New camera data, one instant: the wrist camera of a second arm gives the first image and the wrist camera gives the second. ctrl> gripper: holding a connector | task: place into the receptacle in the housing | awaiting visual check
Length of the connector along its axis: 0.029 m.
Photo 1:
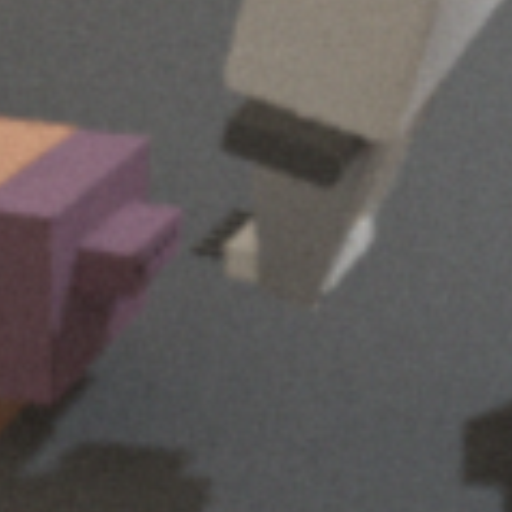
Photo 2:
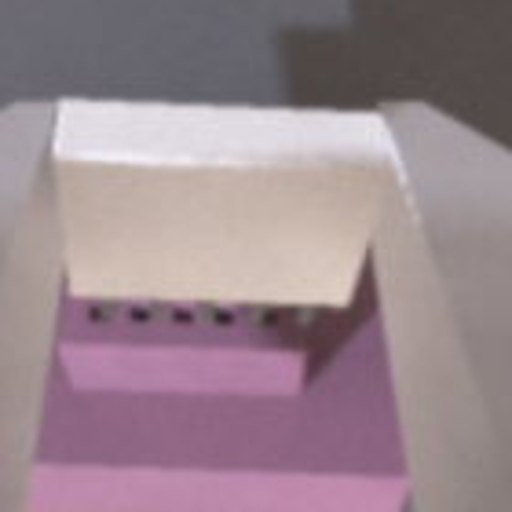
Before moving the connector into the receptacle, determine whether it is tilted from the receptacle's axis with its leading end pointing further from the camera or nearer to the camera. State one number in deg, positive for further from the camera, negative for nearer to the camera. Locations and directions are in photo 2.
+1
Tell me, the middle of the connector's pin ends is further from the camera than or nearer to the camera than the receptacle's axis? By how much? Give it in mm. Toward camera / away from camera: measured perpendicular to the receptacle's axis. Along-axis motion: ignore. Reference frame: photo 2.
nearer, 8.1 mm
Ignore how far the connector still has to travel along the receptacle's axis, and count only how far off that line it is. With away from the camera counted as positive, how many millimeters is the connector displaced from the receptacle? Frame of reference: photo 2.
-8.1 mm
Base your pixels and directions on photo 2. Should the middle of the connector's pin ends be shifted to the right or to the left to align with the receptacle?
left
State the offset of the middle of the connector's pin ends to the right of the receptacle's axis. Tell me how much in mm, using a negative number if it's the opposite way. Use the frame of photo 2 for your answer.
+2.4
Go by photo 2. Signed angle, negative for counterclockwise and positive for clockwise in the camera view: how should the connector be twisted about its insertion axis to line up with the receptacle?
3°
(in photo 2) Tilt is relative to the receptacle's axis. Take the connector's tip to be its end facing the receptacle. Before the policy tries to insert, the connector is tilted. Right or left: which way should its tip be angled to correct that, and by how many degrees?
Right, 5 degrees
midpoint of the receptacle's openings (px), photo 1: (158, 252)
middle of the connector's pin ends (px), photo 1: (213, 229)
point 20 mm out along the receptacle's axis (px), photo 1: (252, 265)
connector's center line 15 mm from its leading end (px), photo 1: (284, 241)
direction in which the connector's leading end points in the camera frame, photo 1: [-0.90, -0.14, 0.42]
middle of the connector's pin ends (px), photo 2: (205, 315)
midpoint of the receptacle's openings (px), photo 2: (183, 313)
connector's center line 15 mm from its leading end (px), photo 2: (214, 232)
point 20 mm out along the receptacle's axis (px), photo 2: (173, 214)
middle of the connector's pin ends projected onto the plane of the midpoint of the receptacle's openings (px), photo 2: (209, 371)
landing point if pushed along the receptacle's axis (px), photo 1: (152, 222)
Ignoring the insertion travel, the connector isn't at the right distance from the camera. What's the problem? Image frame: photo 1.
It's too close to the camera.
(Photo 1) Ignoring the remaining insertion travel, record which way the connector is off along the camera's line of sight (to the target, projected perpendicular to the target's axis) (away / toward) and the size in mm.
Toward, 6.1 mm
